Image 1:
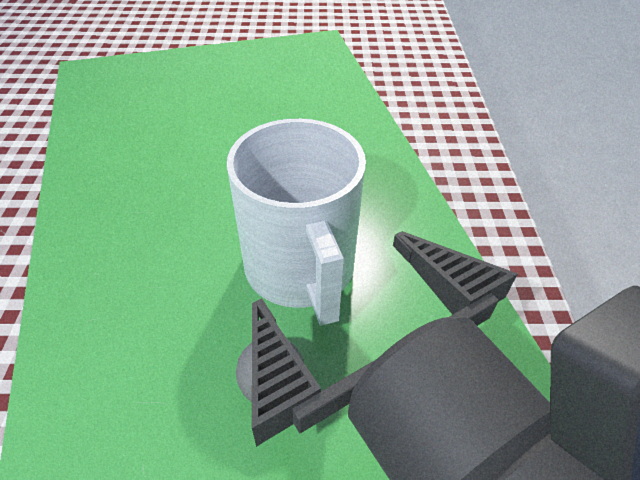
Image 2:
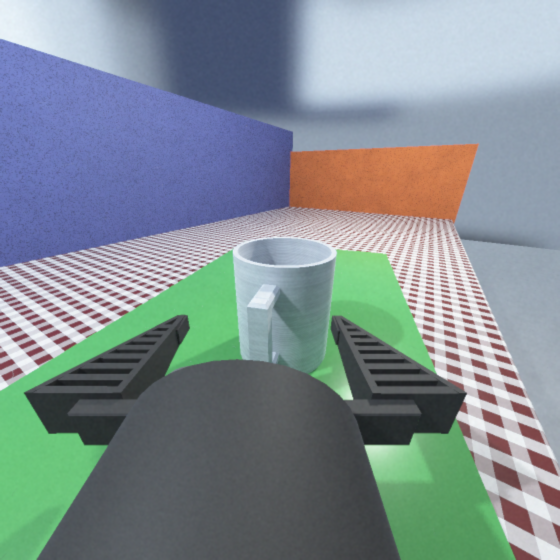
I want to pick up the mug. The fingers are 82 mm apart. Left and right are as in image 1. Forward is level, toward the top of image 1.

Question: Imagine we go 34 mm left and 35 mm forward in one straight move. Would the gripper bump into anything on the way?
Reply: Yes.
